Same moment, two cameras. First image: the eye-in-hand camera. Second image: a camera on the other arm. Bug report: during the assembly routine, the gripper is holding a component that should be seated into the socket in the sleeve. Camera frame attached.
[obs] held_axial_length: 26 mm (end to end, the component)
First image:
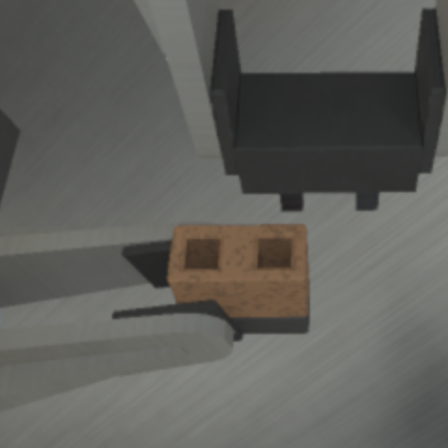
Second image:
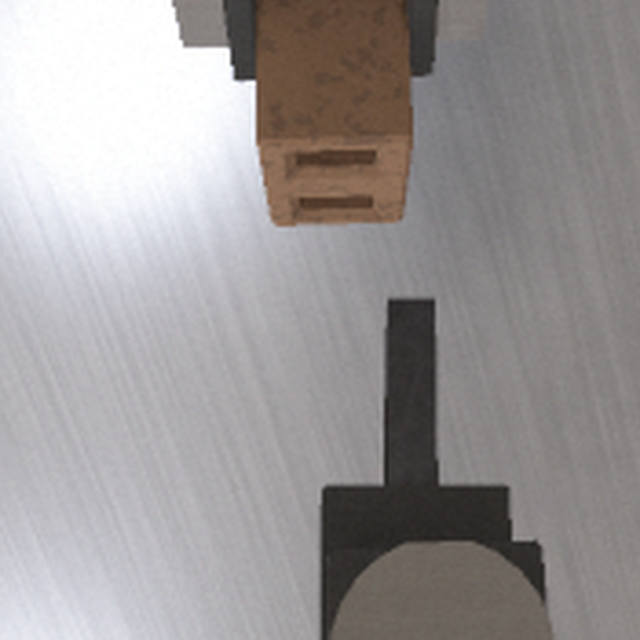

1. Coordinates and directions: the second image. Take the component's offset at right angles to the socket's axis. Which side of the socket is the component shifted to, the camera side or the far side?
The far side, 15.3 mm.
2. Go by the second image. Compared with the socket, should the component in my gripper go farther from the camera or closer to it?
It should go closer to the camera.
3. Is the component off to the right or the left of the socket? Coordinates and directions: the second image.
It's off to the right.
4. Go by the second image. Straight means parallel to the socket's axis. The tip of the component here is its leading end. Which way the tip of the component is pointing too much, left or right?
It points too much to the right.
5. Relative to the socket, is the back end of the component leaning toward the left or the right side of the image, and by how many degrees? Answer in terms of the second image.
Toward the left side, 2 degrees
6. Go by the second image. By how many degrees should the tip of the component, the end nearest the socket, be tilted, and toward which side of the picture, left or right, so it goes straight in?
2° to the left
